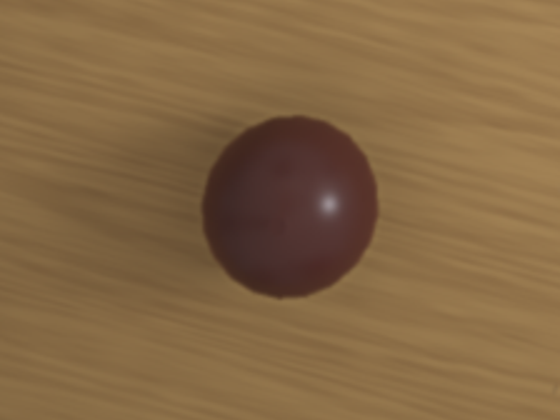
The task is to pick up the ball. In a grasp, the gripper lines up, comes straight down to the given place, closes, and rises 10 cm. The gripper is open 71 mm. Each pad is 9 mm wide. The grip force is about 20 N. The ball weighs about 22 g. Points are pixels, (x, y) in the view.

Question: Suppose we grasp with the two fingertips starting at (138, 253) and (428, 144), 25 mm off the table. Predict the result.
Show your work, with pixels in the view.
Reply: Way in: clear.
The fingers overlap it by 16 mm from their tips.
Width at the pads: 39 mm
Once gripped, the pads press on it about 10° from head-on.
Weight: about 22 g
Center of mass: (291, 204), 3 mm horizontally from the middle of where it's gripped
The pads can hold that.
Answer: It's held firmly, and lifts cleanly.
